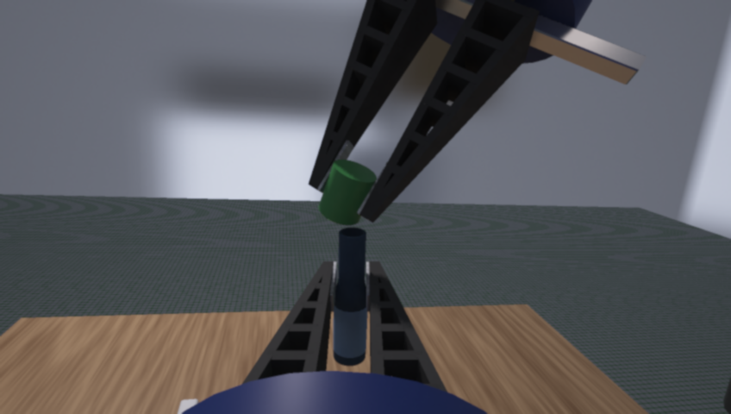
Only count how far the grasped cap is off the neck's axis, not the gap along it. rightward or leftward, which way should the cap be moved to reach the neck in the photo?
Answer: rightward
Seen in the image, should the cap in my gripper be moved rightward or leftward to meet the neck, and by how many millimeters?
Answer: Rightward, 5 mm
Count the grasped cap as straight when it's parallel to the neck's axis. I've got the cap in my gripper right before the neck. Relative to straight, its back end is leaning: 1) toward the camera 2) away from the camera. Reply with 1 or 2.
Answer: 1
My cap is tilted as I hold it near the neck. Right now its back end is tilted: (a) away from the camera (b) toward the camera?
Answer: b
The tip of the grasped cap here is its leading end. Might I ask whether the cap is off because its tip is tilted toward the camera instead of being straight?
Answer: No
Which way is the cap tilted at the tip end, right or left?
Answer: Left
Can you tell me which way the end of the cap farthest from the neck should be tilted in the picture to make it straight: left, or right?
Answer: Left
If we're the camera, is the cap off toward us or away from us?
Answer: away from us
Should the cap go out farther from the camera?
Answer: No
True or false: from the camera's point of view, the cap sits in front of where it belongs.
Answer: False
